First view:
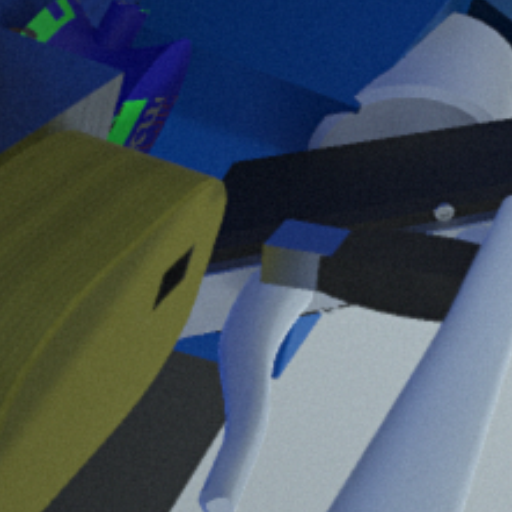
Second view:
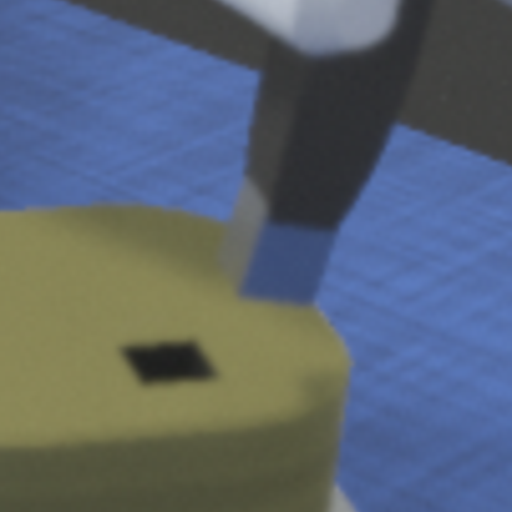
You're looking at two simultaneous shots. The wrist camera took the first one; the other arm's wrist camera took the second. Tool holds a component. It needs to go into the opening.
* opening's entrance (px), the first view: (174, 276)
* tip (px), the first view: (272, 250)
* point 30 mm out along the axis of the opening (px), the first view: (451, 362)
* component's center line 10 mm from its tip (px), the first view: (368, 266)
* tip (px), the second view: (263, 284)
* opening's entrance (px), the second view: (168, 362)
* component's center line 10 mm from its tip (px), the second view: (308, 151)
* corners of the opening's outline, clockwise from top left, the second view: (118, 346), (194, 340), (220, 378), (142, 384)
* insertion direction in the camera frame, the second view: [0.00, 0.87, 0.50]
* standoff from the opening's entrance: 7.3 mm
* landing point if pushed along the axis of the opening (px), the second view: (252, 379)
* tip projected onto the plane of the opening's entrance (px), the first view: (202, 227)
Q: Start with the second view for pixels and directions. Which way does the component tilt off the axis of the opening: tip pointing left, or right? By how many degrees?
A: 11 degrees left
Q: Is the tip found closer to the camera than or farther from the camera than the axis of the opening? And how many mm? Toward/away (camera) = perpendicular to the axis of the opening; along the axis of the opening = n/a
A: 1.2 mm closer
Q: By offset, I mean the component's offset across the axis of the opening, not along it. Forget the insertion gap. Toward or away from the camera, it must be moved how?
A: Away from the camera
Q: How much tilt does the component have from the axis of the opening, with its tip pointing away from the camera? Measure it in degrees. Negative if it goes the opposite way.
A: -2
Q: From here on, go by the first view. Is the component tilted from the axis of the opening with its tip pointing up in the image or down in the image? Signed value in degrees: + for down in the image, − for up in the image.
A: 9
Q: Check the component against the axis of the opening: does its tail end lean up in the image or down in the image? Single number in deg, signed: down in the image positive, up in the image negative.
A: -9
